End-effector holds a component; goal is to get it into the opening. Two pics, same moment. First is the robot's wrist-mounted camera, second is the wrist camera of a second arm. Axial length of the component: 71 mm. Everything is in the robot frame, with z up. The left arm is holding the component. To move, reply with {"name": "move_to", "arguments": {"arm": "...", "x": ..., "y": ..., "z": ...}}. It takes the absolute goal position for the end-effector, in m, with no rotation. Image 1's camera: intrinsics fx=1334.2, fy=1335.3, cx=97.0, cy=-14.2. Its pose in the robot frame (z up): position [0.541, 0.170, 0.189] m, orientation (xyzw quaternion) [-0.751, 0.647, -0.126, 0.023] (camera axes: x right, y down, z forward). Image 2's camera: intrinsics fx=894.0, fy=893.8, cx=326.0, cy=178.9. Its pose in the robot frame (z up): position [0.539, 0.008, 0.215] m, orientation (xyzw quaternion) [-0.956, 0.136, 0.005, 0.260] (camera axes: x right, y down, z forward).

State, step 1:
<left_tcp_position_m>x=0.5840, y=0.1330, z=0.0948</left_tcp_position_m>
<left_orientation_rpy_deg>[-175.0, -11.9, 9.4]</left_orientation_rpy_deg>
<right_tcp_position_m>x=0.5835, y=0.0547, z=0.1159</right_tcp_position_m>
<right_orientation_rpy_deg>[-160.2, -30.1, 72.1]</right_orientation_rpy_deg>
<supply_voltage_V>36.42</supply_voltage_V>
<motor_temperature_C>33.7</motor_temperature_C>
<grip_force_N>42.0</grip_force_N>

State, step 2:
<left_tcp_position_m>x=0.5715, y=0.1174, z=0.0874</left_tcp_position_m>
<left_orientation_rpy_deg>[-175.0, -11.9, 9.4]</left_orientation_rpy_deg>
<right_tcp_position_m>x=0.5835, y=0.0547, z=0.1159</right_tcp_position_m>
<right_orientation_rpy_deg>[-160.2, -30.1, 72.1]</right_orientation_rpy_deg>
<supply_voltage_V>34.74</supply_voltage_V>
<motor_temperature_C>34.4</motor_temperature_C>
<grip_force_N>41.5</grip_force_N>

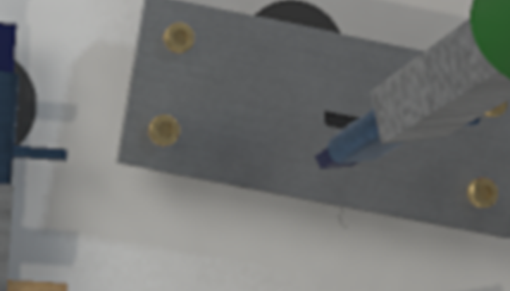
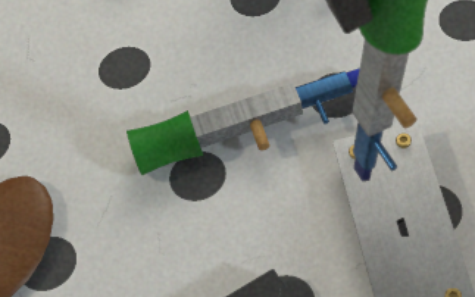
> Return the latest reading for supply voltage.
34.74 V
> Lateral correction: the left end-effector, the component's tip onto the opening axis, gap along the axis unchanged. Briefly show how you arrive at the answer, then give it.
Now at x=0.5715, y=0.1174, z=0.0874
Move by x=0.0081, y=-0.0072, z=0.0000
x: 0.5715 + 0.0081 = 0.5796
y: 0.1174 - 0.0072 = 0.1102
z: 0.0874 + 0.0000 = 0.0874
Answer: {"name": "move_to", "arguments": {"arm": "left", "x": 0.5796, "y": 0.1102, "z": 0.0874}}
